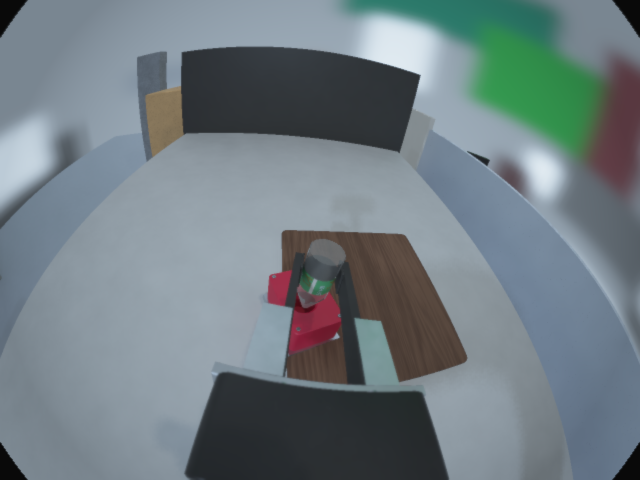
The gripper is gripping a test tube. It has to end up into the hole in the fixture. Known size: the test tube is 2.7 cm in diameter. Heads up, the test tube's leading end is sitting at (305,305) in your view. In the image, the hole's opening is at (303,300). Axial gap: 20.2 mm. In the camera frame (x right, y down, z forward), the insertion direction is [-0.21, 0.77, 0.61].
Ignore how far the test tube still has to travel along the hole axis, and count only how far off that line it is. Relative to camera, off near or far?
Near
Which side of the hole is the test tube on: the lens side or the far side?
the lens side
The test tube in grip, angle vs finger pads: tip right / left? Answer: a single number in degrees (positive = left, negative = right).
4
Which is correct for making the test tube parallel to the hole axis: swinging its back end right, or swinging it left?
left
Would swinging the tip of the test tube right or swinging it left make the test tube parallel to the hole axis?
right
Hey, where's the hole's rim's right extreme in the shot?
(316,304)
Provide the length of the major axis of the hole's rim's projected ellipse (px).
27 px
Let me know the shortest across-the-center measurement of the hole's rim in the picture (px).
21 px
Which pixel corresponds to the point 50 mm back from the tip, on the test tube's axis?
(320,268)
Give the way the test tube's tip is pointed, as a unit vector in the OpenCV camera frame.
[-0.28, 0.75, 0.60]
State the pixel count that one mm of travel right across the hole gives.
1.0
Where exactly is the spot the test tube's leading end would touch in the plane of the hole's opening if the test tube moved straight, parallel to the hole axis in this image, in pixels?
(302,316)
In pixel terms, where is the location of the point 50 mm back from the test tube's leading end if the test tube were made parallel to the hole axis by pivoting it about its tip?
(315,267)
